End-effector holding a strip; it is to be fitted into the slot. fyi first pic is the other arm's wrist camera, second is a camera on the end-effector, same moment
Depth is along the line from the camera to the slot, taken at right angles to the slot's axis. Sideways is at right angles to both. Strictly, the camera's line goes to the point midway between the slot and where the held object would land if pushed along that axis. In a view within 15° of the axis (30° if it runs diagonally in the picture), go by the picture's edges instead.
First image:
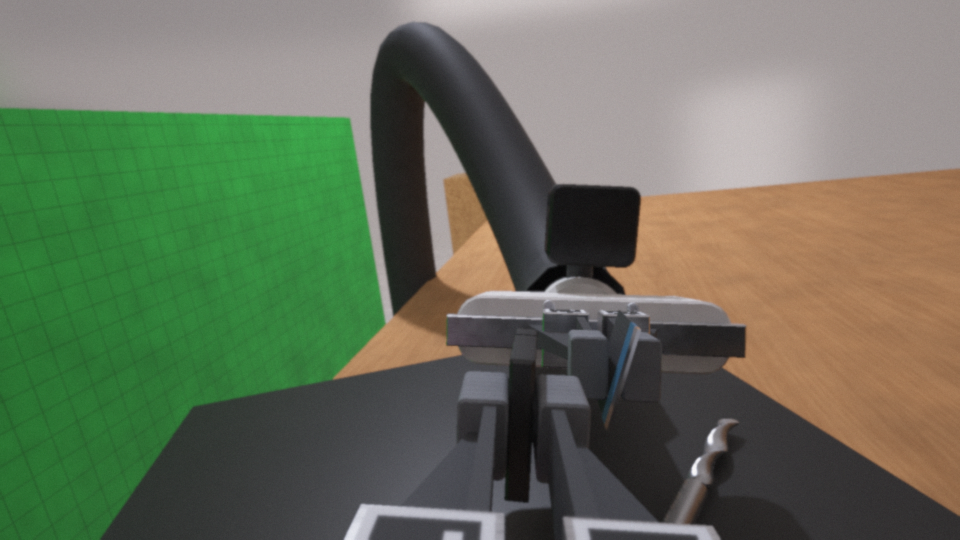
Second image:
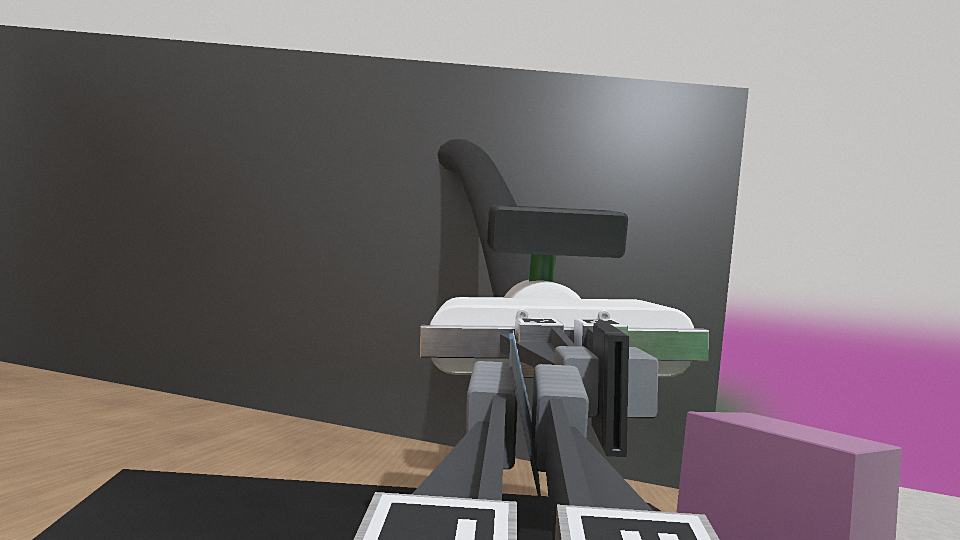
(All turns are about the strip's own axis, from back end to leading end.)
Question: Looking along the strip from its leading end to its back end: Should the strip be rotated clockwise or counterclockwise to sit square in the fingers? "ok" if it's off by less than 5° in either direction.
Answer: counterclockwise
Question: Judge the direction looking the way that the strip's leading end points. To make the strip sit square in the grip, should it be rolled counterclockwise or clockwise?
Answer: clockwise
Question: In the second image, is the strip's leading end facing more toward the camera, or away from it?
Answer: away
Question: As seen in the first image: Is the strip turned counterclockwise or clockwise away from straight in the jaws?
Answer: clockwise
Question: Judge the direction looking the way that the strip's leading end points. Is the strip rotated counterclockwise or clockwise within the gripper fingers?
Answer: counterclockwise
